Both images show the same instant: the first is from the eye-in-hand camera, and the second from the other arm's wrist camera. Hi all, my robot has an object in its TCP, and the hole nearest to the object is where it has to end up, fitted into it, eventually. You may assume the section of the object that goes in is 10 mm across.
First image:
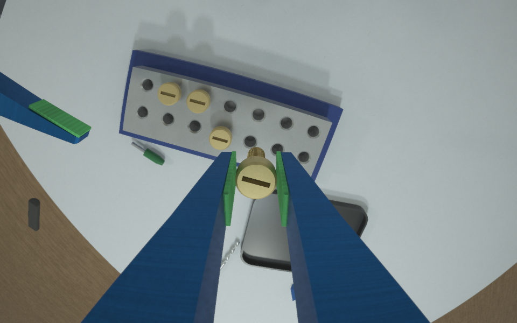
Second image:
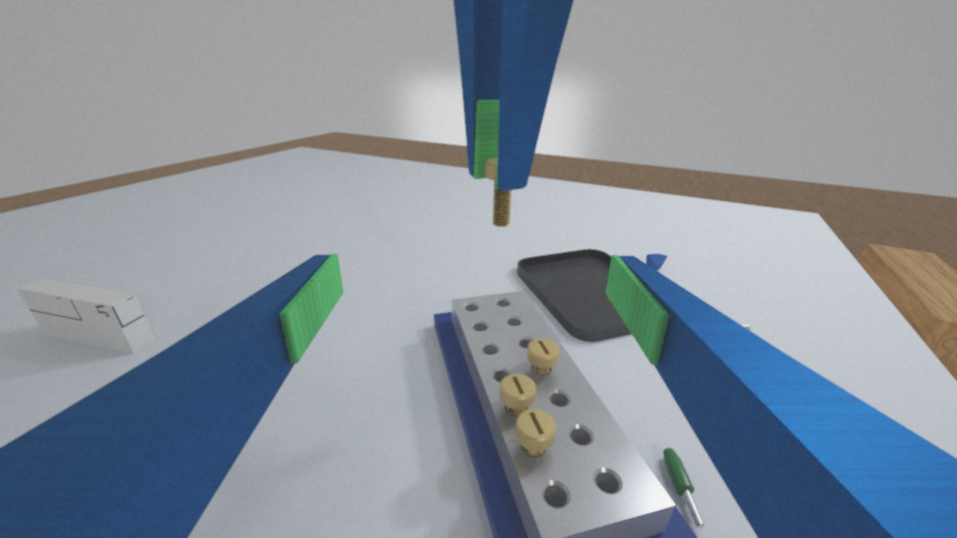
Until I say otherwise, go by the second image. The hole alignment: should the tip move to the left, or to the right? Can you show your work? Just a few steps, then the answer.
Tip at (501, 224), hole at (490, 348)
Gap along the axis ≈ 86.8 mm
Pushed straight in, it lands at (496, 348)
Its miss has a component of 5.9 px to the right
Scale that way ≈ 1.53 px/mm
Offset = 5.9 / 1.53 = 3.9 mm
Answer: Left
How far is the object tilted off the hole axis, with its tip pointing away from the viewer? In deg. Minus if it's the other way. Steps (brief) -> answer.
If it were straight, the object would be seen about 69° from end-on
It's seen about 69° from end-on
Its rear end leans 69 - 69 = 0°
Answer: 0
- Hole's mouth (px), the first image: (258, 114)
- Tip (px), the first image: (256, 154)
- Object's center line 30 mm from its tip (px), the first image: (256, 177)
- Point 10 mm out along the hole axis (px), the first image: (258, 117)
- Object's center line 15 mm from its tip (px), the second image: (502, 197)
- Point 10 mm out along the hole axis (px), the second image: (490, 335)
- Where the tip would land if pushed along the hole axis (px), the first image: (256, 118)
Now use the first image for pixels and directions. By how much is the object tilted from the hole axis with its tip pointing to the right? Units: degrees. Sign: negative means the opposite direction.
0
